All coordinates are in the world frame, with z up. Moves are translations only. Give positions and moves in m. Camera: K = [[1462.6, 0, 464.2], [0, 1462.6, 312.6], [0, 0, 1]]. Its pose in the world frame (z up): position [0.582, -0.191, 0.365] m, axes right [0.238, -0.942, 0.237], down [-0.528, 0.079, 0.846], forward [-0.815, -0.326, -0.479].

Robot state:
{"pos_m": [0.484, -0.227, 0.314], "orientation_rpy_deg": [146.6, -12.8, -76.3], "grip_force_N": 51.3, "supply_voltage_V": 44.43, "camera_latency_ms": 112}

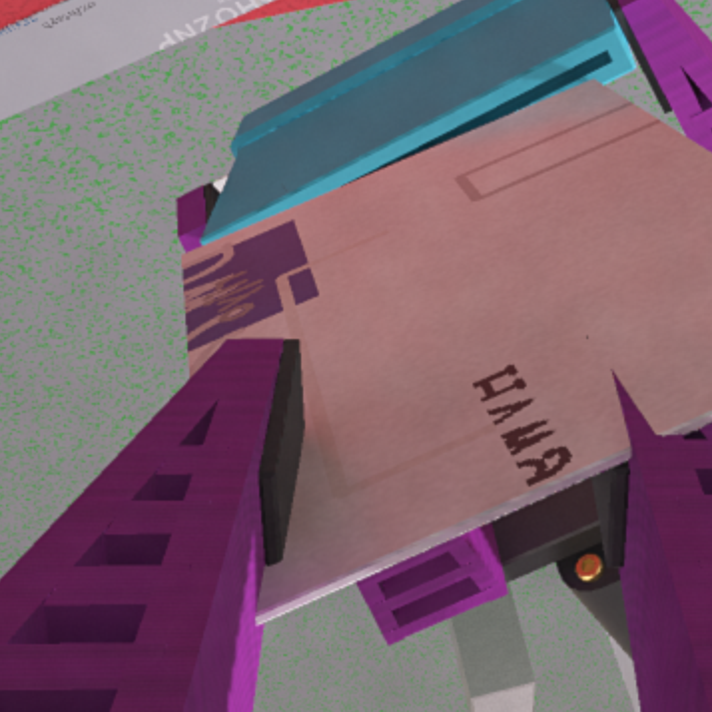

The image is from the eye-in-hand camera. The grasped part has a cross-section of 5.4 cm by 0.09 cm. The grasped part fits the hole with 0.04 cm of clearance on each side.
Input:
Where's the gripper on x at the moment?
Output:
0.484 m

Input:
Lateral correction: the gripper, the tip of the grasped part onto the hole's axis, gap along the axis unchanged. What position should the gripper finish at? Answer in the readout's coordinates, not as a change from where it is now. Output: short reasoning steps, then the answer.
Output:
Now at [0.484, -0.227, 0.314]
Move by [0.000, -0.002, 0.001]
x: 0.484 + 0.000 = 0.484
y: -0.227 - 0.002 = -0.229
z: 0.314 + 0.001 = 0.315
Final answer: [0.484, -0.229, 0.315]
